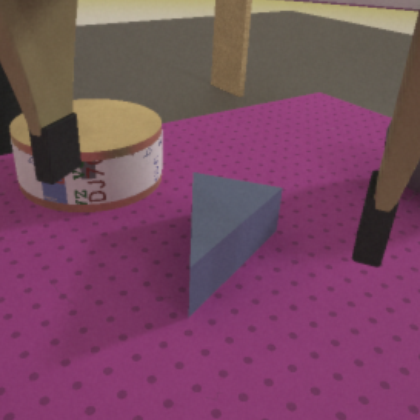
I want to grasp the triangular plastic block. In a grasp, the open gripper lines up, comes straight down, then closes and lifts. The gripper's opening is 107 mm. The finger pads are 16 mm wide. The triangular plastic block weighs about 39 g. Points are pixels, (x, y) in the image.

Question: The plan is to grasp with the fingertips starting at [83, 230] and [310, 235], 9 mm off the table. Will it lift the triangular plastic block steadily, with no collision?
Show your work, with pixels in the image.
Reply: Way in: clear.
The fingers overlap it by 16 mm from their tips.
Width at the pads: 34 mm
Once gripped, the pads press on it about 15° from head-on.
Weight: about 39 g
Center of mass: [222, 226], 2 mm horizontally from the middle of where it's gripped
The pads can hold that.
Answer: Yes
